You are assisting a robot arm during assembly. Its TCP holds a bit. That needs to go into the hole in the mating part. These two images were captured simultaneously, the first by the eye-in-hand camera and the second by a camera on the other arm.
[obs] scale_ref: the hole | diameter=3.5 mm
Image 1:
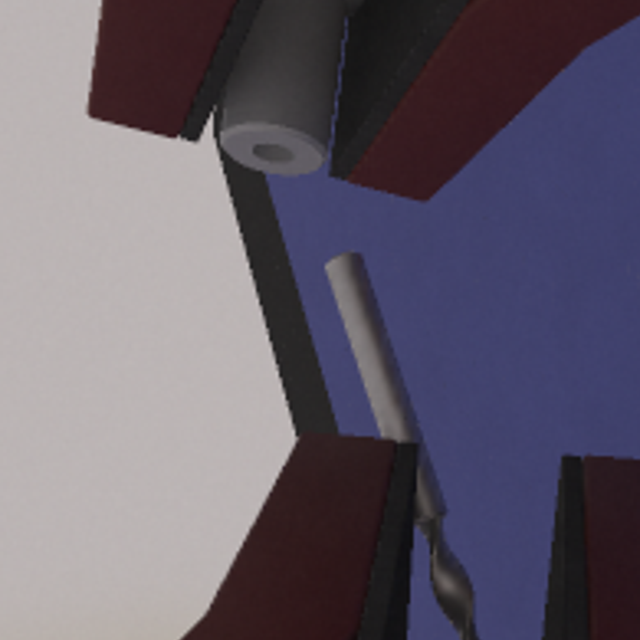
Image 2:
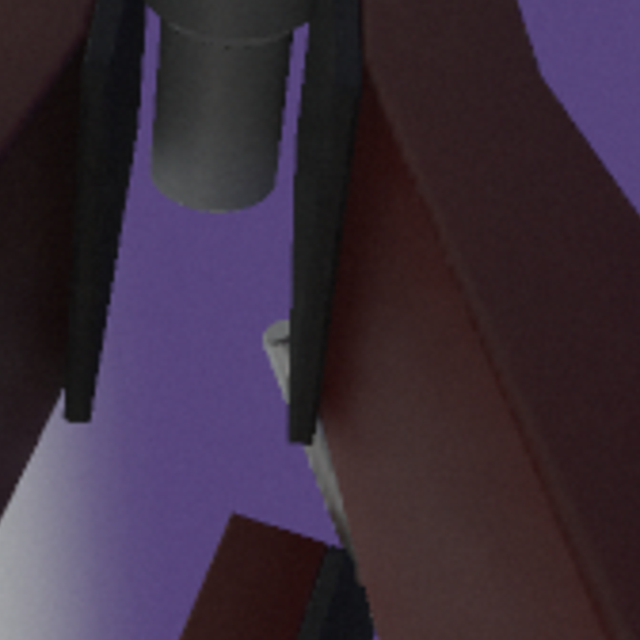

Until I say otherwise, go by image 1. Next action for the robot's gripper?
Swing the bit's back end 25 degrees left, pivoting on its leading end. Move the bit 6.5 mm left and 3.2 mm away from the camera. Then slide it straight in.
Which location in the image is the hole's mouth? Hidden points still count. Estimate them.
(273, 153)
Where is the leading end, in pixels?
(342, 258)
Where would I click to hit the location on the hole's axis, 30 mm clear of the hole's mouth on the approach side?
(224, 514)
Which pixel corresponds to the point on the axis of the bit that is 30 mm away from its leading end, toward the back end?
(462, 617)
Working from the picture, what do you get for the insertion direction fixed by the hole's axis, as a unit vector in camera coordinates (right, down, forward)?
[0.11, -0.98, 0.15]
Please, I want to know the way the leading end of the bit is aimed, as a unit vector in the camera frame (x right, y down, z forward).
[-0.31, -0.94, 0.11]
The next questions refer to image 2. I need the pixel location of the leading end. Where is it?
(281, 329)
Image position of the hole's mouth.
(212, 178)
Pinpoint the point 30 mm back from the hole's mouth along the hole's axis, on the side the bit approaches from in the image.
(182, 497)
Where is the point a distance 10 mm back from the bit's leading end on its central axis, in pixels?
(324, 443)
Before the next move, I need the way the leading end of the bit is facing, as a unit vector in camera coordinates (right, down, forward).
[-0.33, -0.87, -0.38]
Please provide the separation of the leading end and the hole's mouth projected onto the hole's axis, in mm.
9.1 mm
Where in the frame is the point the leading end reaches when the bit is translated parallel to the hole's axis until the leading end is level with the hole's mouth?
(294, 224)
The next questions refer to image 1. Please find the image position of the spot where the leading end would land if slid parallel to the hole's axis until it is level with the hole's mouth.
(356, 150)
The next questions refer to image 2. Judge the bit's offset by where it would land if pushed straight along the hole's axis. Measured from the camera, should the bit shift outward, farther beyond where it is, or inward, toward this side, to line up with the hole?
Outward
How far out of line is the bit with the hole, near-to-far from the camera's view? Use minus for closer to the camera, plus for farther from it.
-4.3 mm
